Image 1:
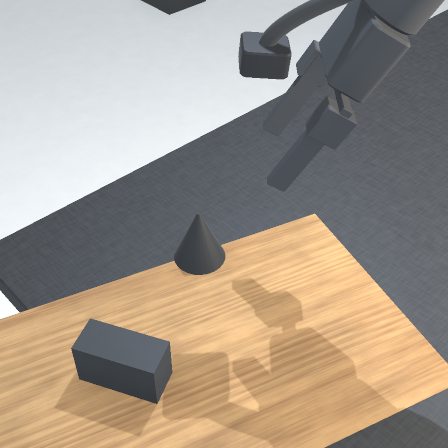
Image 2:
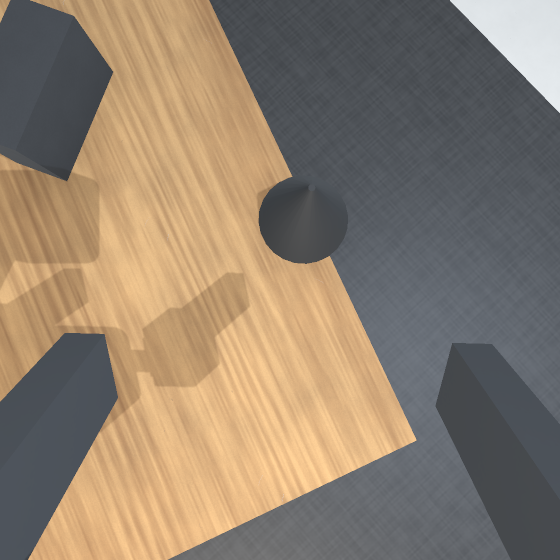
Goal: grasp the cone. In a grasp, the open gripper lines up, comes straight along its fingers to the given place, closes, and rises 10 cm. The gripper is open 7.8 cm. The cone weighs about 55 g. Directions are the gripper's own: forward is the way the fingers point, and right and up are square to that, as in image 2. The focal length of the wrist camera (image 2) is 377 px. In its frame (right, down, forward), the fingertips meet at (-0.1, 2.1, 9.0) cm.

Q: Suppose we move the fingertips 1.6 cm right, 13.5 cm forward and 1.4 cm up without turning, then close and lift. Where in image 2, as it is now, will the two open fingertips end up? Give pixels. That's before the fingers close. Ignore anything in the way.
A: (239, 185) and (382, 189)

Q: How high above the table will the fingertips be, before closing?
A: 4.1 cm

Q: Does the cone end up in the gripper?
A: Yes

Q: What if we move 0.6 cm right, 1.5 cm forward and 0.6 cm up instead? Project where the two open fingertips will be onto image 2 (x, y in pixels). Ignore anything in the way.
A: (157, 309) and (449, 316)

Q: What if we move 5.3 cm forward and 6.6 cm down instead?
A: (188, 409) and (365, 413)

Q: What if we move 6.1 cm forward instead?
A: (178, 263) and (381, 268)
